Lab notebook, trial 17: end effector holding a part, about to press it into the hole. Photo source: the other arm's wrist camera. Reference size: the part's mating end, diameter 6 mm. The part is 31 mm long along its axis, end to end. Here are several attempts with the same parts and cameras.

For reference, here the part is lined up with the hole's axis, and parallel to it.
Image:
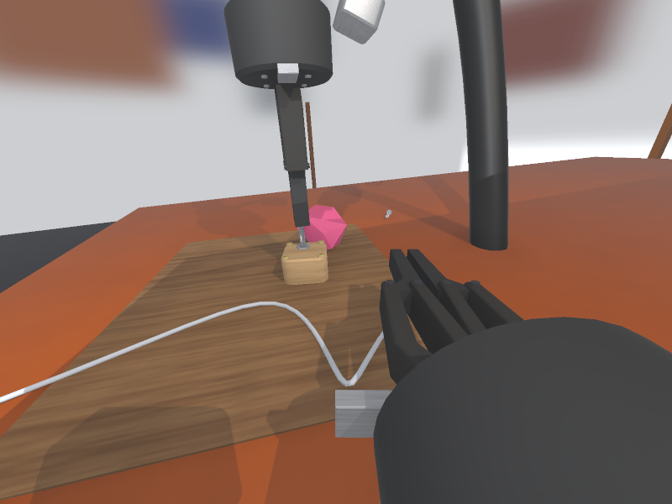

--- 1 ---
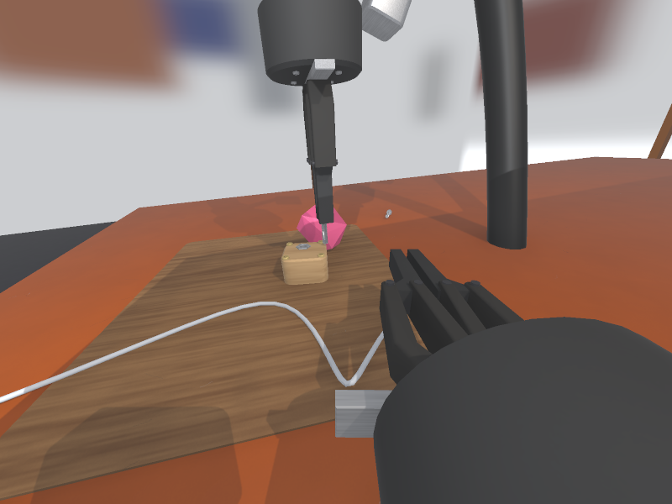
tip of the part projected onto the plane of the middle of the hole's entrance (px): (325, 244)
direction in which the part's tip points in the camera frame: [0.05, 0.91, 0.41]

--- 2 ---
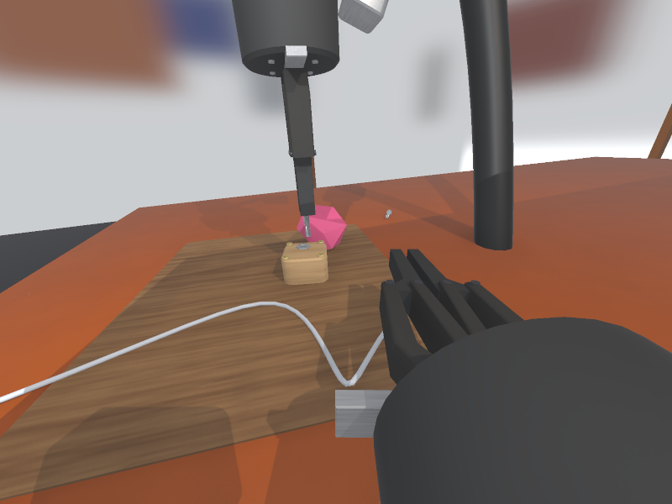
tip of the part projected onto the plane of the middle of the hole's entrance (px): (309, 244)
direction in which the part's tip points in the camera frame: [0.05, 0.91, 0.41]

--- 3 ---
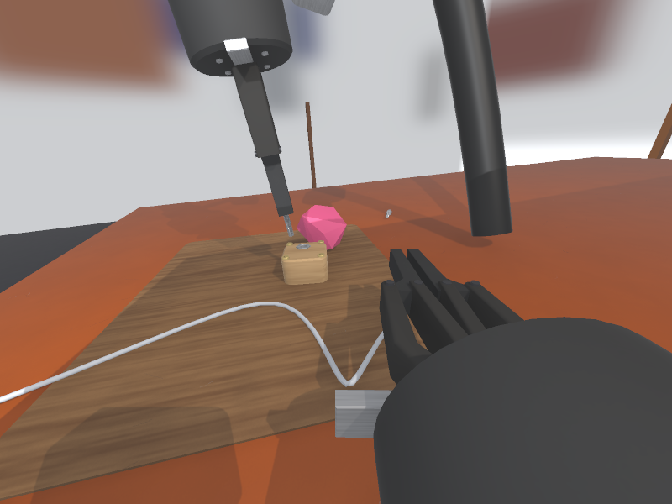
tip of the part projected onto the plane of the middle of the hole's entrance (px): (293, 247)
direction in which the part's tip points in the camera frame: [0.18, 0.89, 0.43]

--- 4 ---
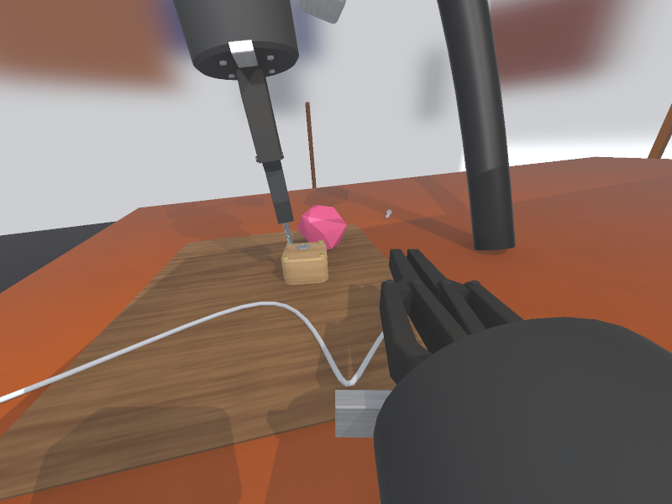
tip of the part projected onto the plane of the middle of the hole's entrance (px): (291, 251)
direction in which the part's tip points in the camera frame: [0.14, 0.90, 0.41]

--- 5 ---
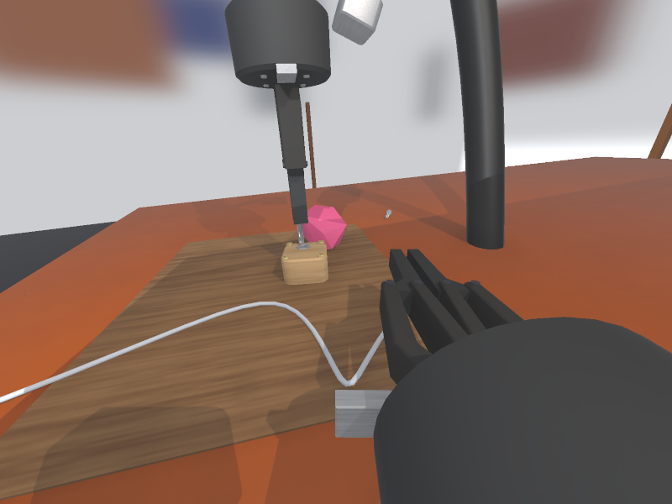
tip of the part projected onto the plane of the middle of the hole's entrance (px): (301, 243)
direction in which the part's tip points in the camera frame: [0.03, 0.88, 0.46]

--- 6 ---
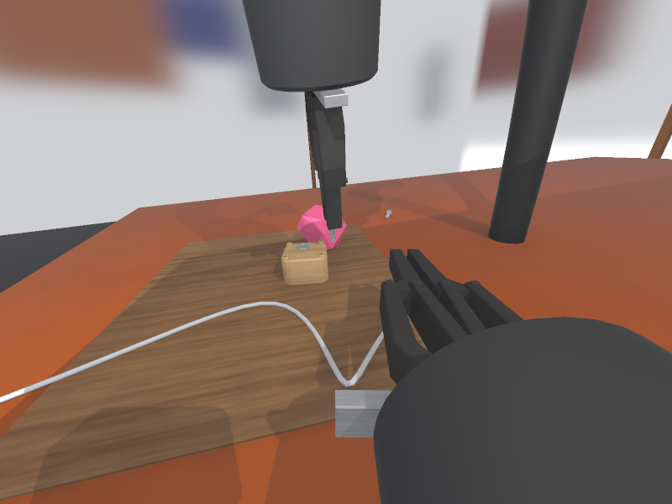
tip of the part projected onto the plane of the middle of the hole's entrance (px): (333, 241)
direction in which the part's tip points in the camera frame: [0.06, 0.71, 0.70]

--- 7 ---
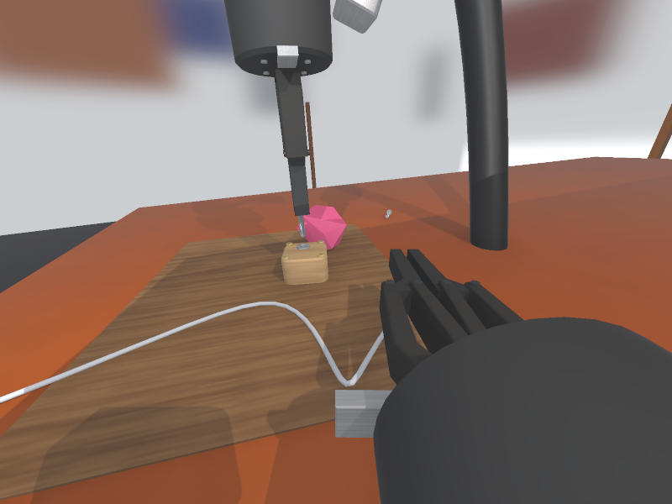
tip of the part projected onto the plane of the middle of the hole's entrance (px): (303, 244)
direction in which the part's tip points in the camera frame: [0.05, 0.91, 0.41]
